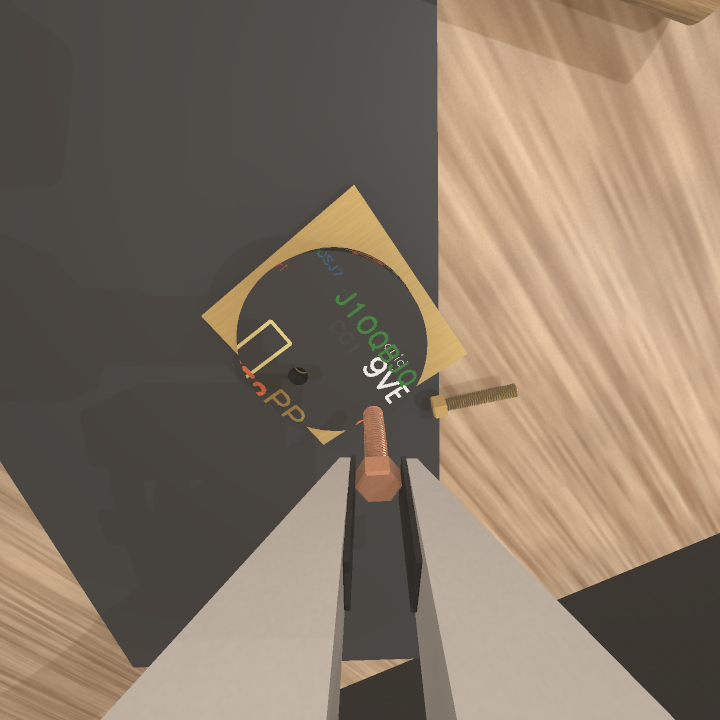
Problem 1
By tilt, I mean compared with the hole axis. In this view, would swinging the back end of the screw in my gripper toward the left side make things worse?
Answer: No

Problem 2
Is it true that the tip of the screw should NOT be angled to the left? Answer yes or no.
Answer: yes

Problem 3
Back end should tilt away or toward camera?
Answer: toward

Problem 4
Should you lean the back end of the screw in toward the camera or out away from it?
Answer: toward

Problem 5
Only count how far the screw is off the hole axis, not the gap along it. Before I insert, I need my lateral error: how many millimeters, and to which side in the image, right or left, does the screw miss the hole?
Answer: 26.5 mm, right

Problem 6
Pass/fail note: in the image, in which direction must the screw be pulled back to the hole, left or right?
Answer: Left

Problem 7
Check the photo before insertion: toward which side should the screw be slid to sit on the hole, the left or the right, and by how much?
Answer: The left, 26.5 mm
